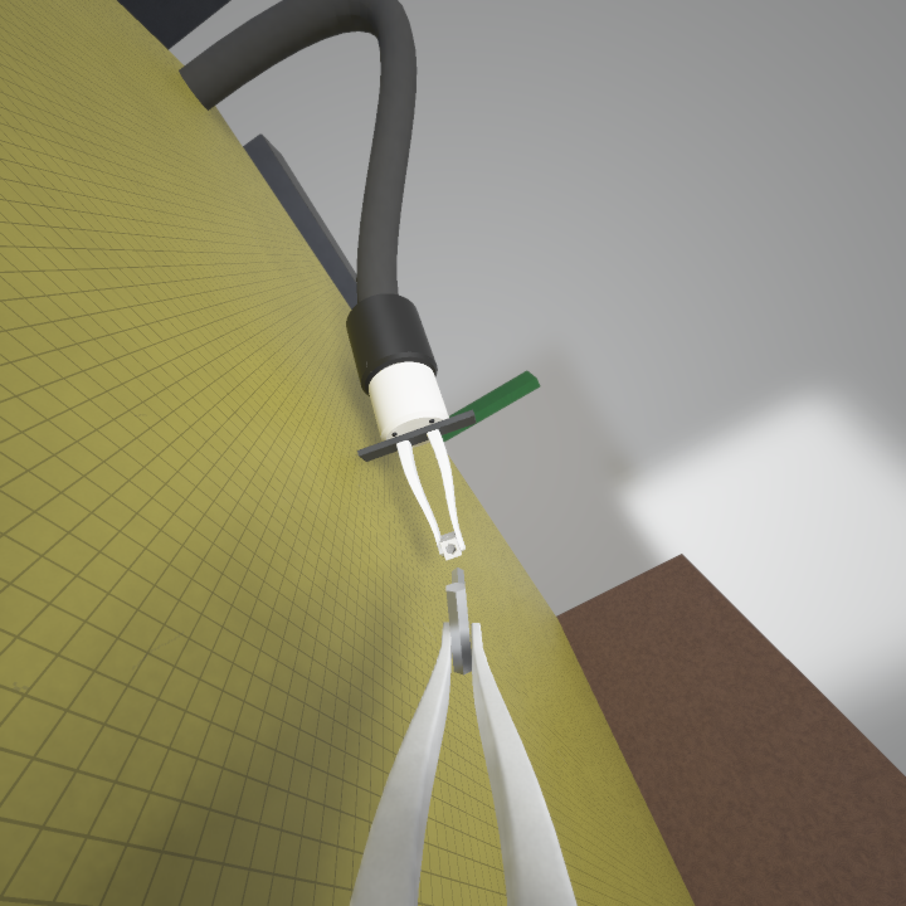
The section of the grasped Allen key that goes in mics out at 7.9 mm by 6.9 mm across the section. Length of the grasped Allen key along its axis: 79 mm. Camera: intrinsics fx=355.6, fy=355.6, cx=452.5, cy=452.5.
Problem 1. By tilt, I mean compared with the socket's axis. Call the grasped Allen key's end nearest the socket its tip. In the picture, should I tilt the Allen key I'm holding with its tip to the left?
No
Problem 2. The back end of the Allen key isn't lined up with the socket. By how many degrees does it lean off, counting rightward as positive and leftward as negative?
+2°
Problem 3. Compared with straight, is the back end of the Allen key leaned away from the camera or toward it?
Away from the camera
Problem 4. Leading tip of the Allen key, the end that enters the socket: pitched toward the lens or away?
Toward the lens
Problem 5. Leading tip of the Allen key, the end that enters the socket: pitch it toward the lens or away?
Away
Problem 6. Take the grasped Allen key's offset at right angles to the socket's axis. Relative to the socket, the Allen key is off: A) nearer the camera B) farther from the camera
A
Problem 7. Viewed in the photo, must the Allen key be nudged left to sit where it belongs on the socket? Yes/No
Yes
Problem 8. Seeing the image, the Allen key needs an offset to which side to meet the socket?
The left
